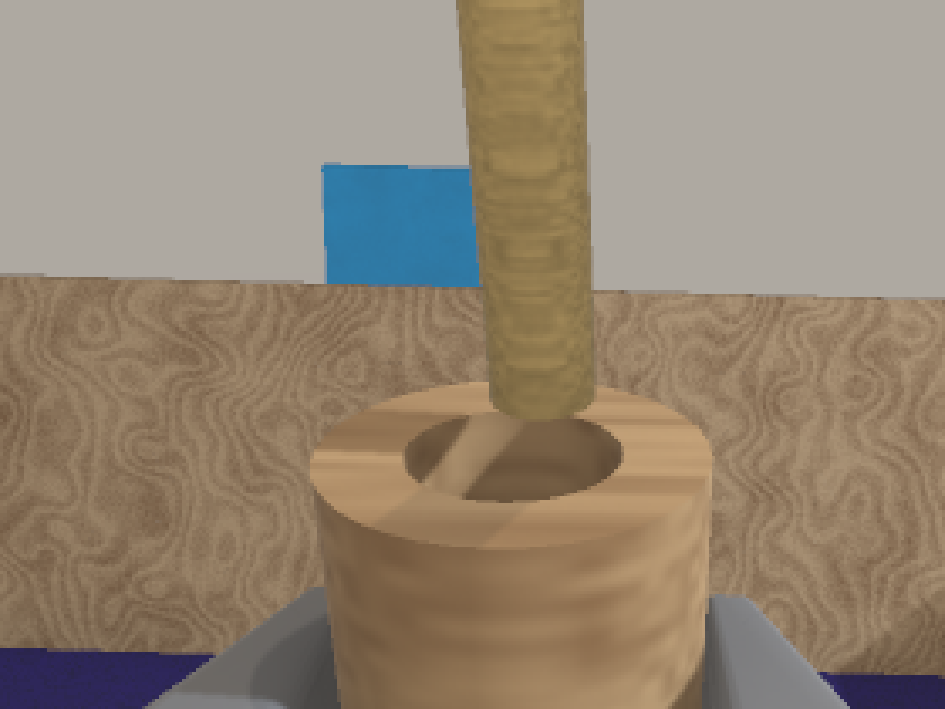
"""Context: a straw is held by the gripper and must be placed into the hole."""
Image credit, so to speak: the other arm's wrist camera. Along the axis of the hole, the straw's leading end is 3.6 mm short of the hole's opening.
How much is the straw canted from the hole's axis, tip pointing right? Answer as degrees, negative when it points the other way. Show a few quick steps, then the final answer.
Tip at (543, 394)
20 mm back along its center line: (526, 106)
If it were straight, that would be at (534, 100)
The difference has a component of 9.0 px left
At about 15.88 px/mm, that's 9.0 / 15.88 = 0.6 mm
Its rear end leans asin(0.6 / 20) = 2° that way, so its tip points right
Answer: 2
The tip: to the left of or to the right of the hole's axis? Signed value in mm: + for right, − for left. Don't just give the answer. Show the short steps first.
Tip at (543, 394), hole at (513, 453)
Gap along the axis ≈ 3.6 mm
Pushed straight in, it lands at (544, 441)
Its miss has a component of 31.2 px right
Scale that way ≈ 13.87 px/mm
Offset = 31.2 / 13.87 = 2.2 mm
Answer: 2.2
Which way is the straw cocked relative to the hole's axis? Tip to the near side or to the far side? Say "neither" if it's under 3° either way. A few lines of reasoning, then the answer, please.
If it were straight, the straw would be seen about 68° from end-on
It's seen about 63° from end-on
Its rear end leans 68 - 63 = 5° to the near side, so its tip points to the far side
Answer: far side
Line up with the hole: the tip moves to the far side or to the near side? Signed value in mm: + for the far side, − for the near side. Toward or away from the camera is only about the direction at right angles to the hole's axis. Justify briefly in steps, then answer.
Tip at (543, 394), hole at (513, 453)
Gap along the axis ≈ 3.6 mm
Pushed straight in, it lands at (544, 441)
Its miss has a component of 11.1 px to the far side
Scale that way ≈ 5.71 px/mm
Offset = 11.1 / 5.71 = 1.9 mm
Answer: -1.9
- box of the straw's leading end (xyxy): [490, 371, 596, 419]
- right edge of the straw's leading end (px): (596, 392)
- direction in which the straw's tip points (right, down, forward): [0.00, 0.81, 0.59]
